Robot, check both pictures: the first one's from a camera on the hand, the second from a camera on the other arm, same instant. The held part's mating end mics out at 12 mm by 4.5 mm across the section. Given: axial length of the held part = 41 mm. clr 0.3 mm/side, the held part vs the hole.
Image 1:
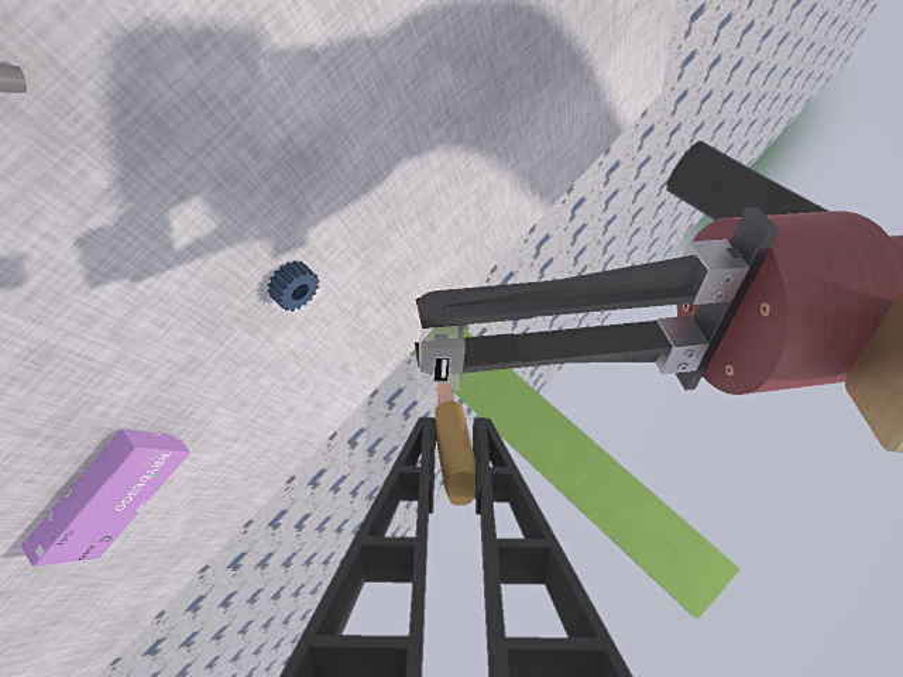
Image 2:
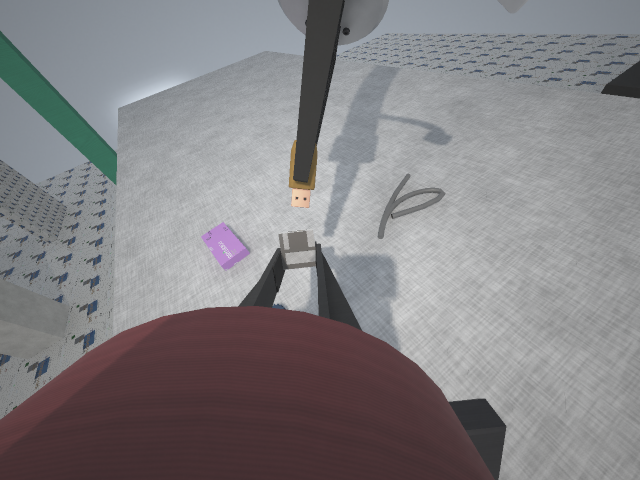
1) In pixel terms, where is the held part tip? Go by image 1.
(444, 396)
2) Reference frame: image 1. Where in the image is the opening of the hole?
(441, 370)
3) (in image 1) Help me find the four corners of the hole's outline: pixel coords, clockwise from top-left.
(435, 358), (449, 358), (447, 381), (433, 381)
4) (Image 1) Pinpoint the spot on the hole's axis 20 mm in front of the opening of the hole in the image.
(443, 414)
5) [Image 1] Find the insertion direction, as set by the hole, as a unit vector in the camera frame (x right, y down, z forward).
[-0.05, -0.71, 0.70]
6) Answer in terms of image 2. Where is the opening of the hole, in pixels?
(296, 231)
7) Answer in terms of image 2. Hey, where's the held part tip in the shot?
(300, 207)
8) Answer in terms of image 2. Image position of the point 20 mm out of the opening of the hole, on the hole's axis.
(293, 201)
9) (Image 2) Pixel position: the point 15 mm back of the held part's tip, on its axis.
(302, 184)
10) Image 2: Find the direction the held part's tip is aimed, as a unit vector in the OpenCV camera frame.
[-0.09, 0.98, 0.20]
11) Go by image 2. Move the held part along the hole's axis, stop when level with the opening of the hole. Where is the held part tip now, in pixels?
(303, 230)
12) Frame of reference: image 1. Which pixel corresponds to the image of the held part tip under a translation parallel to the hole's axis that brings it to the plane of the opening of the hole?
(442, 362)
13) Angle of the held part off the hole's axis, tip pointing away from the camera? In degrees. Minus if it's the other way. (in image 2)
5.5
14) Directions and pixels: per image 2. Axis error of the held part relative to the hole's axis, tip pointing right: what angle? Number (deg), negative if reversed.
-11.2
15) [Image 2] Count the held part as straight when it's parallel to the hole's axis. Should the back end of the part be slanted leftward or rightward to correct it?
It should be slanted leftward.
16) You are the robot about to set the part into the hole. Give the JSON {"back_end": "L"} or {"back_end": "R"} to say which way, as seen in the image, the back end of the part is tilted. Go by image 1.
{"back_end": "R"}
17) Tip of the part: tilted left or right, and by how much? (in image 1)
Left by 5.3°
